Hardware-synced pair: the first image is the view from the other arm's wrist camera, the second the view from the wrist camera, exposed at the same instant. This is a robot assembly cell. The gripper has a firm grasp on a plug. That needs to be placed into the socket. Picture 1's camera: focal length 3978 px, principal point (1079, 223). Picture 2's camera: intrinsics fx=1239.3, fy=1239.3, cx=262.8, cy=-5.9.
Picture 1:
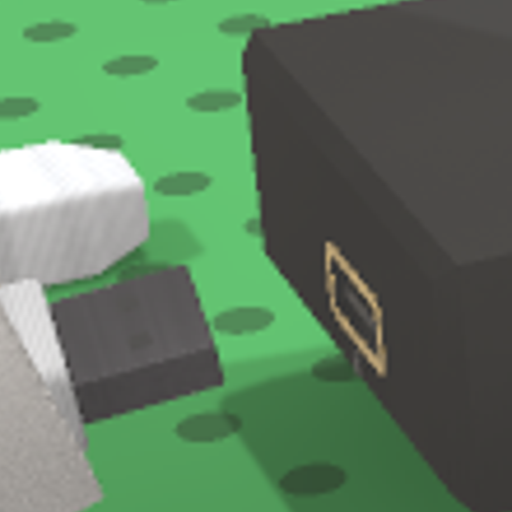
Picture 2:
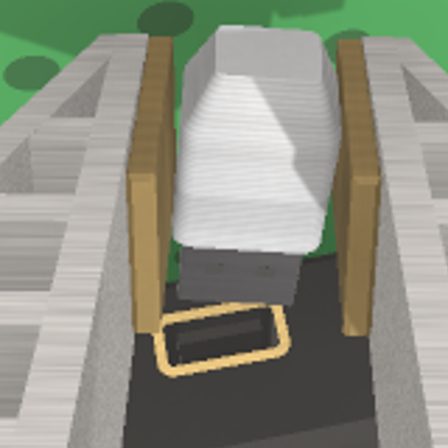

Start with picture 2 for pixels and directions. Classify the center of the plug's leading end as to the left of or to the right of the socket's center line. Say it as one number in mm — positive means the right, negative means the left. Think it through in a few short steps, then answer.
Tip at (235, 286), socket at (221, 335)
Gap along the axis ≈ 12.4 mm
Pushed straight in, it lands at (236, 339)
Its miss has a component of 14.9 px to the right
Scale that way ≈ 8.87 px/mm
Offset = 14.9 / 8.87 = 1.7 mm
Answer: 1.7
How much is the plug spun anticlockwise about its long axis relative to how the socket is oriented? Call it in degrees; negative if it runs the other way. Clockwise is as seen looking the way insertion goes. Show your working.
Across its tip, its midline runs from (178, 282) to (292, 289)
Matched to the socket, that would run from (179, 292) to (290, 280)
So it's rolled about 12° clockwise
Answer: -12
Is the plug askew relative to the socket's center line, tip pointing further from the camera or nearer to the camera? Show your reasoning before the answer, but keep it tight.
Tip at (235, 286)
30 mm back along its center line: (264, 83)
If it were straight, that would be at (233, 119)
The difference has a component of 38.7 px further from the camera
At about 9.15 px/mm, that's 38.7 / 9.15 = 4.2 mm
Its back end leans asin(4.2 / 30) = 8° that way, so its tip points nearer to the camera
Answer: nearer
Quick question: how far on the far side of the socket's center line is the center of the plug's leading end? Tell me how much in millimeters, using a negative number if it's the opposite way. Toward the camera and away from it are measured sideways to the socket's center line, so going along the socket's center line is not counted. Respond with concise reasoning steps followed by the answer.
Picture 2: tip at (235, 286), socket at (221, 335)
Picture 1: tip at (206, 323), socket at (354, 306)
Let g be the gap along the axis, d the offset away from picture 2's camera, and s the offset to the right in picture 2
s ≈ 1.7 mm
In picture 2 it looks 4.9 mm out along the axis: 0.44 g + 0.9 d - 0.01 s = 4.9
In picture 1 it looks 12.3 mm out along the axis: 0.97 g + 0.14 d + 0.19 s = 12.3
Solving: g = 12.4 mm, d = -0.6 mm
Answer: -0.6
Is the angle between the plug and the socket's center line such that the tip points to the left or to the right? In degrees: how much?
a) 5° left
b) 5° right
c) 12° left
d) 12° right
a
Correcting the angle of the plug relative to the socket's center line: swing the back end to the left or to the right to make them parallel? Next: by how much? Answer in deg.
left, 5°
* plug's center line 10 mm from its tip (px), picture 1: (88, 357)
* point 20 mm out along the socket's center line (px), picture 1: (122, 359)
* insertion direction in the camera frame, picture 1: [0.89, -0.21, 0.41]
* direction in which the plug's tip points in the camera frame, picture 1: [0.93, -0.28, 0.25]
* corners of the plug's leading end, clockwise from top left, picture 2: (179, 265), (291, 272), (292, 307), (177, 300)
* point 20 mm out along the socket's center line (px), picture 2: (218, 245)
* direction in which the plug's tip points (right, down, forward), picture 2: [-0.10, 0.76, 0.64]
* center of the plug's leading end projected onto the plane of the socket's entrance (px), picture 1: (348, 291)
